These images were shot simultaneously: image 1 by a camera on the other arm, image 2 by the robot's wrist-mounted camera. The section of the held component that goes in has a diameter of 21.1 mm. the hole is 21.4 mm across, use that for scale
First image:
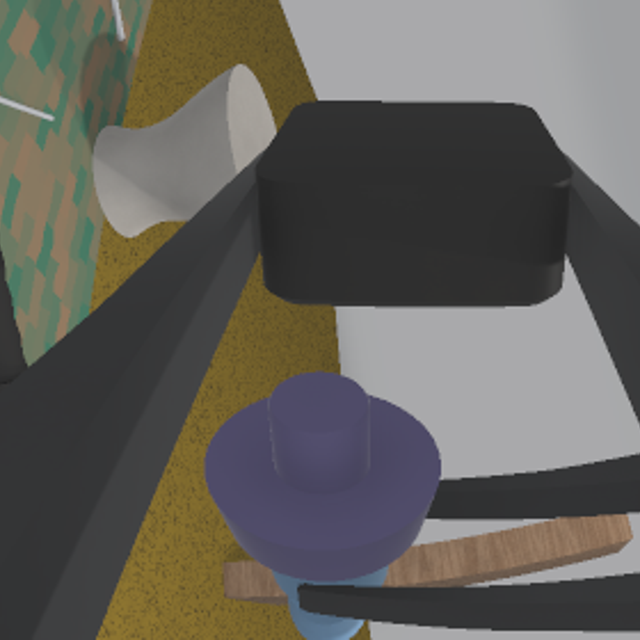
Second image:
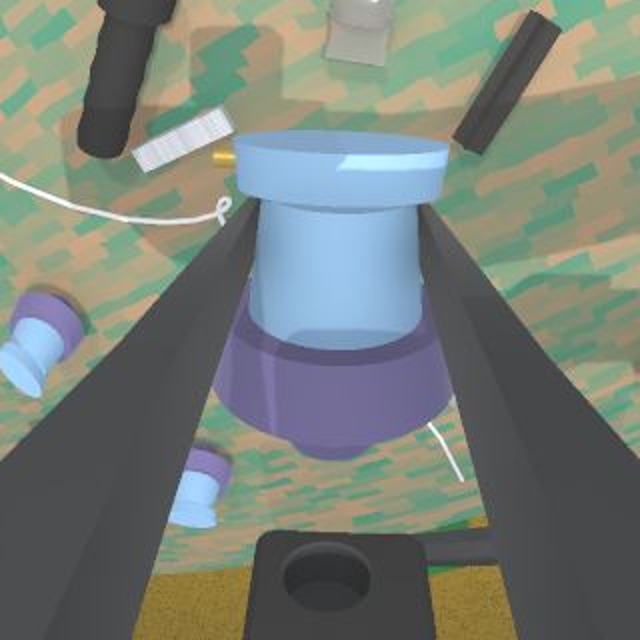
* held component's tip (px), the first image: (318, 400)
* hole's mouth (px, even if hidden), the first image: (379, 238)
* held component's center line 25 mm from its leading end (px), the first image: (323, 482)
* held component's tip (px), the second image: (331, 432)
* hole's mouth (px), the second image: (326, 575)
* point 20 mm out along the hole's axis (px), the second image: (328, 525)
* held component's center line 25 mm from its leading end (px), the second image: (334, 339)
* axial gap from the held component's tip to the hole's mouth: 38.0 mm
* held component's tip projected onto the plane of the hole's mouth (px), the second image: (327, 537)
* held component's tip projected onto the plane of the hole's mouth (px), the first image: (307, 236)
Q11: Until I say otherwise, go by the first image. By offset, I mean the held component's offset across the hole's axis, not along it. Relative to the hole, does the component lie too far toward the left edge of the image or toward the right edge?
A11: It lies too far toward the left edge.
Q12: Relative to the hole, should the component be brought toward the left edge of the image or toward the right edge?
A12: It should be brought toward the right edge.
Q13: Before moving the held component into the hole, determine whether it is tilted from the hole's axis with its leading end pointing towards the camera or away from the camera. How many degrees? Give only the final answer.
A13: 0.6 deg towards
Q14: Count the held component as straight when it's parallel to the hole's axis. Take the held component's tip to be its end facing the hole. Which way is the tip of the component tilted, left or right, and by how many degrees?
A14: Right, 1.5 degrees
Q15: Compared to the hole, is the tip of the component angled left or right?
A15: Right.
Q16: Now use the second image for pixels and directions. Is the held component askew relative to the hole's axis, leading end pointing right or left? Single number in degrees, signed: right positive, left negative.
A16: 0.4
